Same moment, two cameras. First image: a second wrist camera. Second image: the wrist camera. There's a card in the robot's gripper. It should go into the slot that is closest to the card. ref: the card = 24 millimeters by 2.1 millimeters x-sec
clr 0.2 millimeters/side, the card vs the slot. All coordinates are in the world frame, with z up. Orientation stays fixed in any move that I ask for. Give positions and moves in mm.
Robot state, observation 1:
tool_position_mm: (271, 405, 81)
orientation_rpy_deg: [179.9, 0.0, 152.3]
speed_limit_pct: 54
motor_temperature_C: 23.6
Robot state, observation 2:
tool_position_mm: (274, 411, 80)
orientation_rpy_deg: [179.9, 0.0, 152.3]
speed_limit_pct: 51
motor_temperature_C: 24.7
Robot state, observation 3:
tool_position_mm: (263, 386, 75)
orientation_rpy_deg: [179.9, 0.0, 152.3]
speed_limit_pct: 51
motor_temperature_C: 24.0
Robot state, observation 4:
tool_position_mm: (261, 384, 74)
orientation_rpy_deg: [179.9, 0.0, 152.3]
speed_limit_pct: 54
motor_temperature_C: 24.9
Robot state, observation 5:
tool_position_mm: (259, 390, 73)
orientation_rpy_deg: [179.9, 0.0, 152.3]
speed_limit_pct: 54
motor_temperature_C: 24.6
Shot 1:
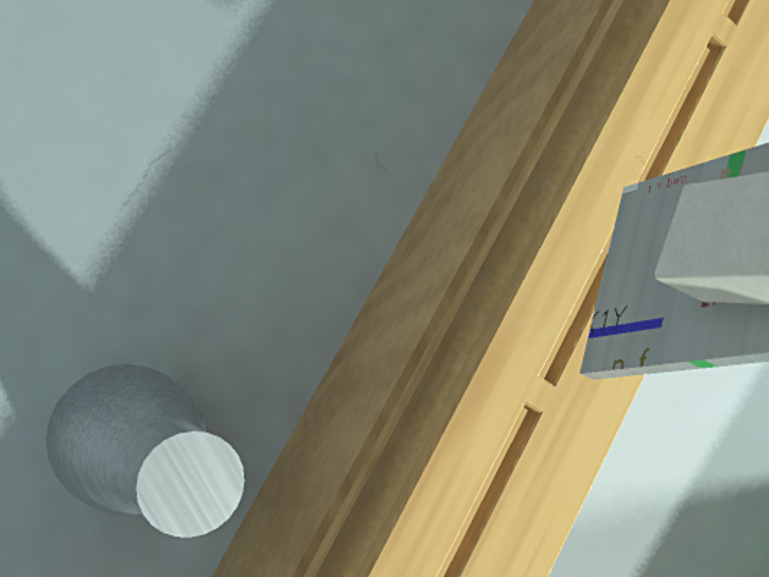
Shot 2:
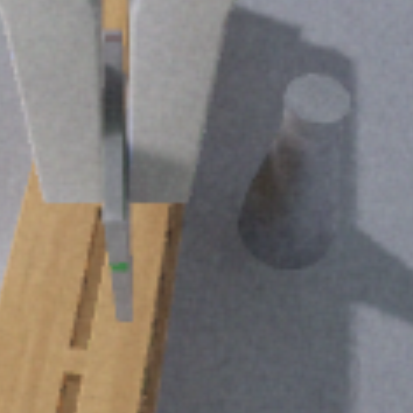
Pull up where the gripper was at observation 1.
(271, 405, 81)
